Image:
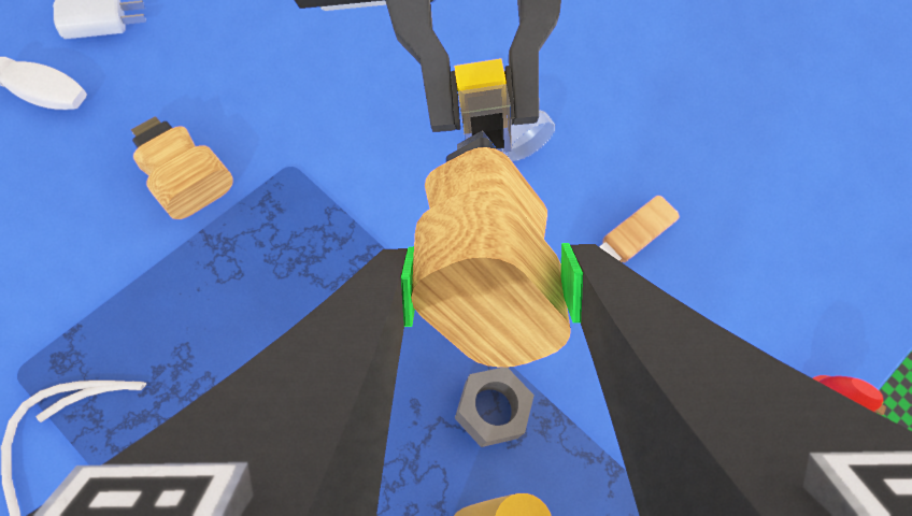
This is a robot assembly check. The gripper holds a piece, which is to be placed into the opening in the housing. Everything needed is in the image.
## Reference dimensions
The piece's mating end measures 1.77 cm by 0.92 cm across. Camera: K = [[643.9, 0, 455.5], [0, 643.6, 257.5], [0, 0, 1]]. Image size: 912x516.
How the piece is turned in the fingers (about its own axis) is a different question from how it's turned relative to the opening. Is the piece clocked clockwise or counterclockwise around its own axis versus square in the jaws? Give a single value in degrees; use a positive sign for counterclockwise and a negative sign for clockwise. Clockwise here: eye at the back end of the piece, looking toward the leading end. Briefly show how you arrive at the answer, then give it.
Across its leading end, its midline runs from [473, 161] to [496, 148]
Square in the fingers, that would run from [470, 155] to [498, 154]
So it's rolled about 32° counterclockwise
Answer: 32
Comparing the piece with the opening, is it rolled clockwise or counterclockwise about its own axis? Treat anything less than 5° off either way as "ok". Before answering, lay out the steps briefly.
Across its leading end, its midline runs from [473, 161] to [496, 148]
Matched to the opening, that would run from [470, 156] to [498, 153]
So it's rolled about 27° counterclockwise
Answer: counterclockwise
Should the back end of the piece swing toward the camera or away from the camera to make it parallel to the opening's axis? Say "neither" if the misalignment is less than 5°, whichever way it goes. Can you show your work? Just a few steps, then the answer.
If it were straight, the piece would be seen about 53° from end-on
It's seen about 38° from end-on
Its back end leans 53 - 38 = 15° toward the camera, so its leading end points away from the camera
Answer: away
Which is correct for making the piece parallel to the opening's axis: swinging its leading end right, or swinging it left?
left
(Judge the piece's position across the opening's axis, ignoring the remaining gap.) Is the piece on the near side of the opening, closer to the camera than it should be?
Yes
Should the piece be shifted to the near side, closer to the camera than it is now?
No
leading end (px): [484, 155]
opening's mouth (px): [488, 133]
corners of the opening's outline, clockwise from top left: [470, 117], [502, 112], [504, 148], [474, 152]
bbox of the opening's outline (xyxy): [470, 112, 504, 152]
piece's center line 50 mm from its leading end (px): [491, 275]
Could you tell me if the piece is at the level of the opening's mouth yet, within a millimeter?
no
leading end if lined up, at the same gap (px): [497, 189]
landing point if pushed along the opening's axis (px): [475, 96]
